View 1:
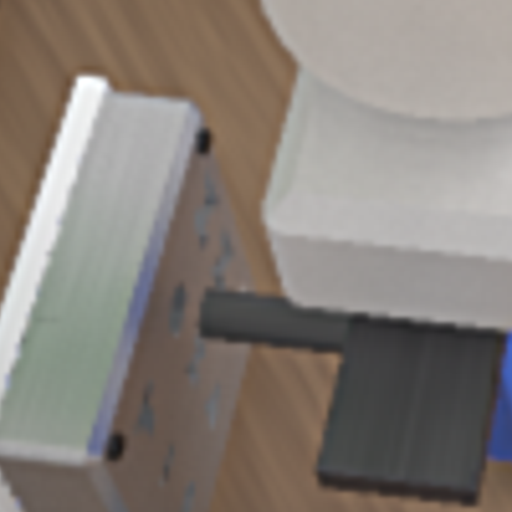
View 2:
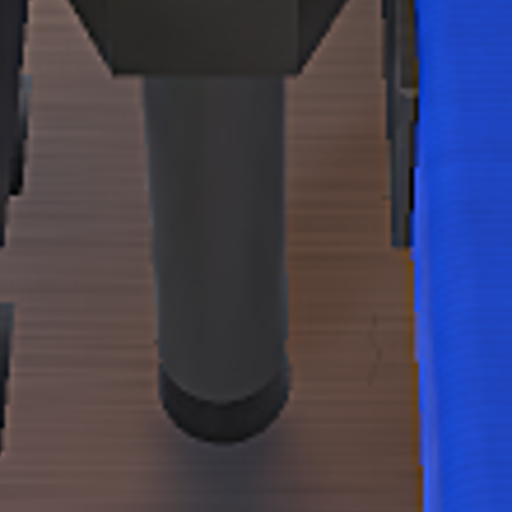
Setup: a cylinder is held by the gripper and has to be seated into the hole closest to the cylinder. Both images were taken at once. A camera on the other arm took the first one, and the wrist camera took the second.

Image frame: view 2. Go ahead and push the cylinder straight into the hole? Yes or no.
Yes. It's lined up and straight, so slide it straight in.
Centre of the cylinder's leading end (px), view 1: (205, 313)
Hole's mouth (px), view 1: (177, 310)
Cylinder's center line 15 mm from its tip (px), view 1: (294, 323)
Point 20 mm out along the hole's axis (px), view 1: (295, 324)
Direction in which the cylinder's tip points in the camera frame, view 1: [-0.99, -0.11, 0.06]
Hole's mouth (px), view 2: (224, 376)
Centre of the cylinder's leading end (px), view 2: (222, 337)
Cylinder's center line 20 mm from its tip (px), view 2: (216, 159)
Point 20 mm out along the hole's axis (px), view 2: (219, 205)
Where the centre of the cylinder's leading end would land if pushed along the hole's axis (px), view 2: (223, 376)
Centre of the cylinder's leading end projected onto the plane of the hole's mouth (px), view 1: (177, 309)
